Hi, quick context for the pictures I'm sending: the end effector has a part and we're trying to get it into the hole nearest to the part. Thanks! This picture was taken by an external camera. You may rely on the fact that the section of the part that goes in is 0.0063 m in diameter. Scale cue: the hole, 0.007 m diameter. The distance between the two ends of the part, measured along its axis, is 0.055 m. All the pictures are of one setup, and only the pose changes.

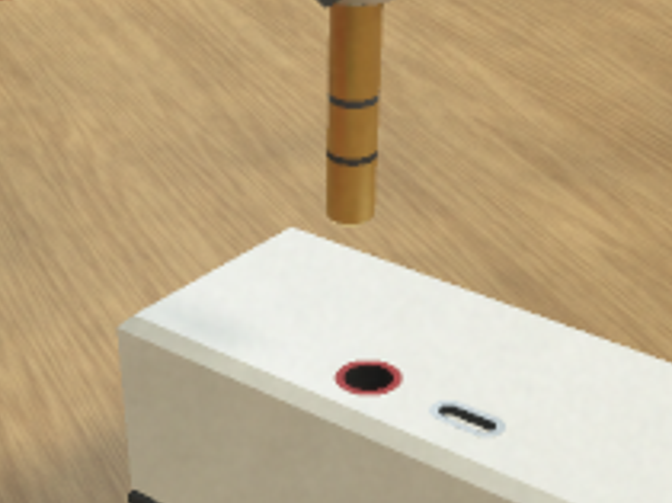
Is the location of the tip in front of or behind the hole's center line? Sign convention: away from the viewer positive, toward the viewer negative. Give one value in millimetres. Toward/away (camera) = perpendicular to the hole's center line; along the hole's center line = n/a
-1
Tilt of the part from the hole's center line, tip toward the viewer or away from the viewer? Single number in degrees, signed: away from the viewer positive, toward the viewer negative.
2
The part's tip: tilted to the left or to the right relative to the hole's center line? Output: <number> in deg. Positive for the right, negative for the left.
-1
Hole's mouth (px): (368, 377)

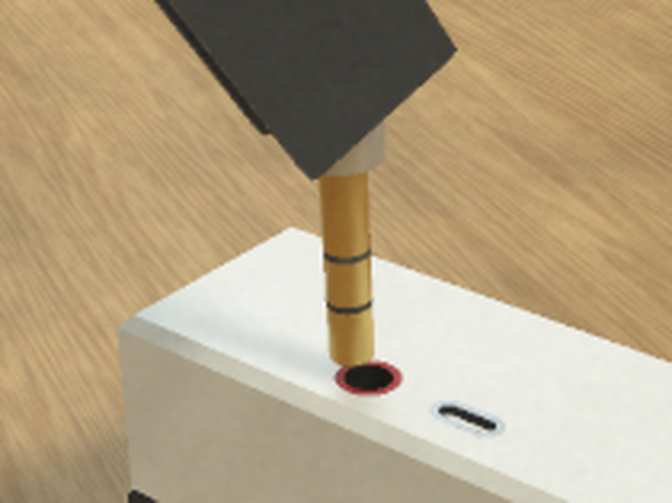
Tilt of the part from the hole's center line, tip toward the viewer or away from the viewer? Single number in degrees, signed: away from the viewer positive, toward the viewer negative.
1
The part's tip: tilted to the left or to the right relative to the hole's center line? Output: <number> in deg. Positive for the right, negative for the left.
3
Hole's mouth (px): (368, 377)

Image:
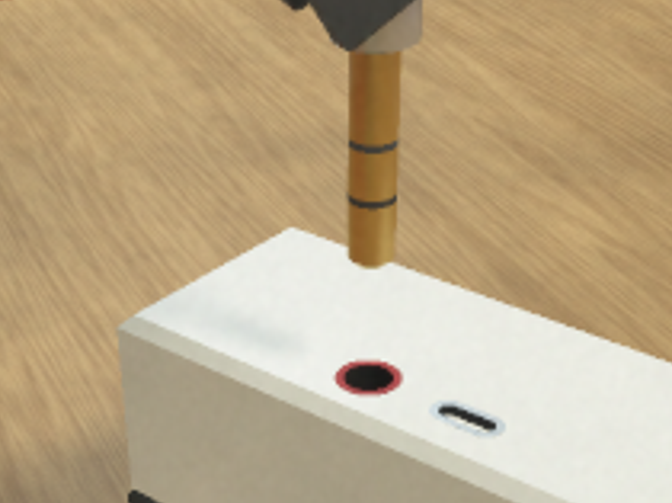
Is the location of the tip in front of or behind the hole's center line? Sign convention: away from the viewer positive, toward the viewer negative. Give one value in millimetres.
0
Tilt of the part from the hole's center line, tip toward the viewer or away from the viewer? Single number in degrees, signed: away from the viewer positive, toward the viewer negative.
0
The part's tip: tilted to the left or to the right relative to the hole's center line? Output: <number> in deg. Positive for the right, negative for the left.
0
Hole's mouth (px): (368, 377)
